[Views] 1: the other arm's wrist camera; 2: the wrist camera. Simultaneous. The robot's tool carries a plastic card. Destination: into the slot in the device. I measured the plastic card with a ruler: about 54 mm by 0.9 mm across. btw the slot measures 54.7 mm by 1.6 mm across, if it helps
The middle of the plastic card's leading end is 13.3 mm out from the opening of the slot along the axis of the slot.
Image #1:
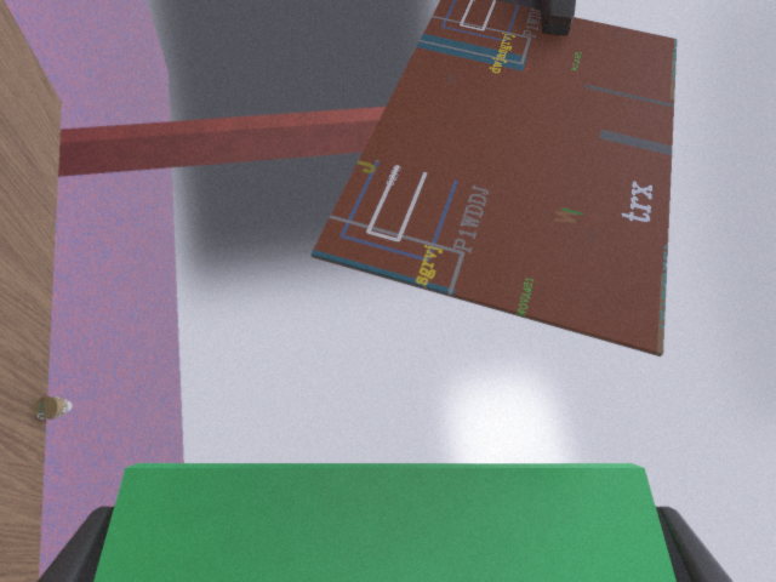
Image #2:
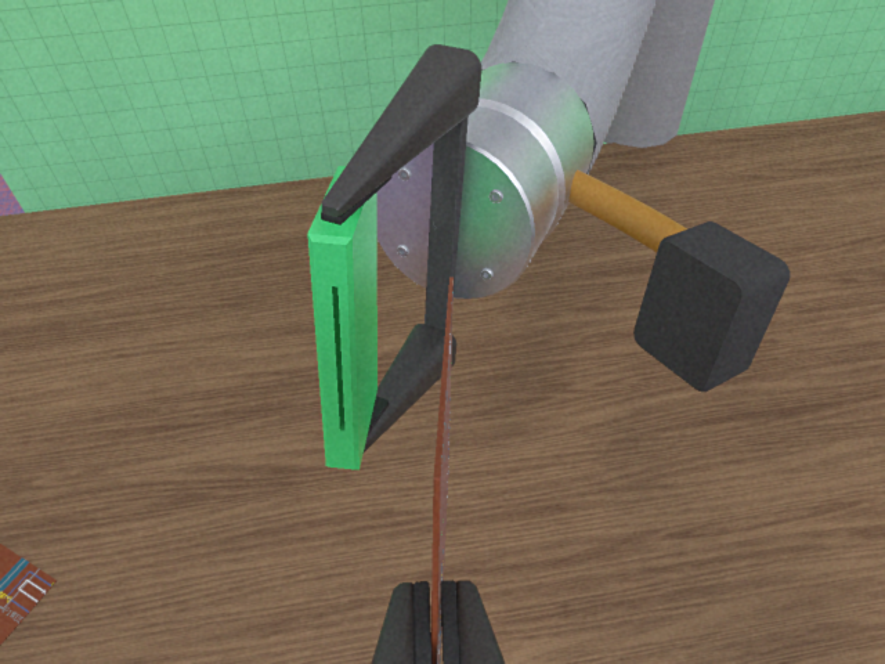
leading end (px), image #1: (479, 304)
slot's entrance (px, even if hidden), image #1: (399, 470)
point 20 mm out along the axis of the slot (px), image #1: (397, 371)
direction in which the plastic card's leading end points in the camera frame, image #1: [-0.30, 0.76, -0.57]
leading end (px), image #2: (449, 377)
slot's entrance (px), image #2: (339, 365)
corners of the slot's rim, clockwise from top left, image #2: (331, 288), (338, 289), (345, 429), (339, 429)
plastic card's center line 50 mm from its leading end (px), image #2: (442, 492)
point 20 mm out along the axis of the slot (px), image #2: (323, 416)
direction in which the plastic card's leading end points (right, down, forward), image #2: [0.04, -0.36, 0.93]
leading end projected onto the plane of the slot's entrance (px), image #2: (452, 344)
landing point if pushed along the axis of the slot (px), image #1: (488, 382)
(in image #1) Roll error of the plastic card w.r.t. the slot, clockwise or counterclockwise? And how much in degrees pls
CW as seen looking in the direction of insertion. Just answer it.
counterclockwise, 3 degrees
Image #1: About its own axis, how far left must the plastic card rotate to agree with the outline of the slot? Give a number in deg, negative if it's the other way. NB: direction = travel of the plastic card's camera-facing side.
+3
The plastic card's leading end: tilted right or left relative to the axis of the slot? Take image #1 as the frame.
left
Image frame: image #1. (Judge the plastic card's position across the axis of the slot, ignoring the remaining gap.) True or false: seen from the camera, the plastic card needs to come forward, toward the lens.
False
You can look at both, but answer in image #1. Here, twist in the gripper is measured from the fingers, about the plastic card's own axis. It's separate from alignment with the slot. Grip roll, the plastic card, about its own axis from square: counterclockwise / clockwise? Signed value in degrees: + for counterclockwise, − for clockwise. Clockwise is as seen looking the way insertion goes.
-2
